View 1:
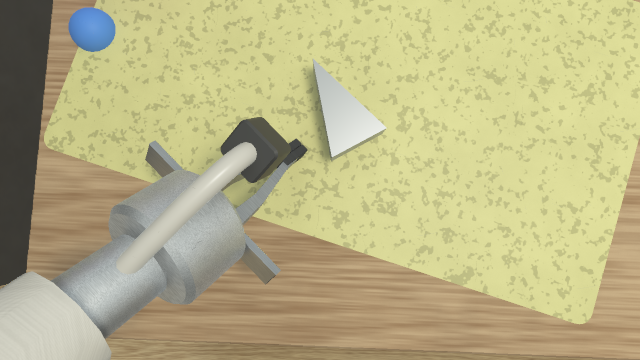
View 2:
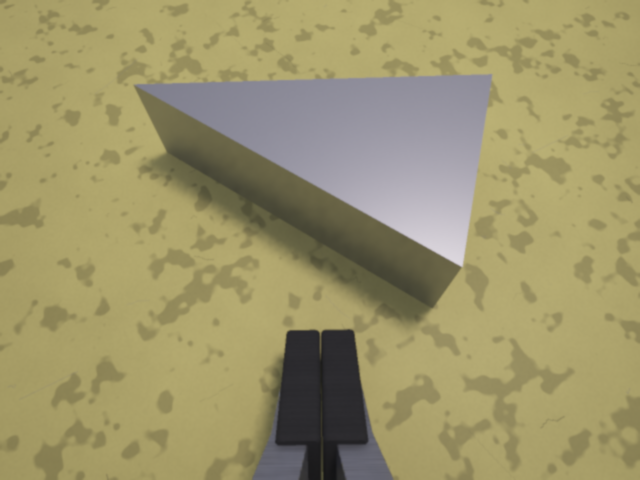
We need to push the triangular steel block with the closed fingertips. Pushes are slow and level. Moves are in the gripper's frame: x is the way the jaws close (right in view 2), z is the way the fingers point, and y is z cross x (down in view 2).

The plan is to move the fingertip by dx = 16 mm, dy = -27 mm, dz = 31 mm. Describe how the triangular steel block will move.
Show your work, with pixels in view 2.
The push goes from (320, 352) to (376, 199).
In view 2, it goes mostly up.
The center of mass is at (352, 167). Projected to the push's height, it's at (351, 179).
The push's line passes right of the center of mass.
Pushing up, right of the center of mass, turns it counterclockwise.
Answer: It slides, and turns counterclockwise by about 25° (seen from above).

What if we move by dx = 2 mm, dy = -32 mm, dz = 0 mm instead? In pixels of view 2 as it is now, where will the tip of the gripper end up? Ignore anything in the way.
(329, 223)

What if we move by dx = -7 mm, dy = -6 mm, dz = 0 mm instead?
(289, 333)
